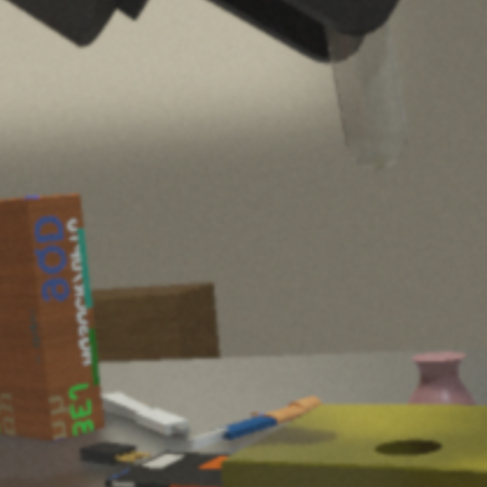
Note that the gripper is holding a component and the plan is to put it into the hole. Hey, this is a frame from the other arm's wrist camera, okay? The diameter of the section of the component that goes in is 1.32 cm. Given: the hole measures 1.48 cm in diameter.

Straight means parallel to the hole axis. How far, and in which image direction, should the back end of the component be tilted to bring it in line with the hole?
6° to the right

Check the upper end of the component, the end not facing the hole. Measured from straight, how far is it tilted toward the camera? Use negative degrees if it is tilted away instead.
-7°

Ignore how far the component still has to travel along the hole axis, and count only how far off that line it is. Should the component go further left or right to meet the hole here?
right

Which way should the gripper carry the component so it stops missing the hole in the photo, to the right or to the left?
It should carry it to the right.

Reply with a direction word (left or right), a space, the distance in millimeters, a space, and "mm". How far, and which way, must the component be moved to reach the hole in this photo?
right 1.8 mm
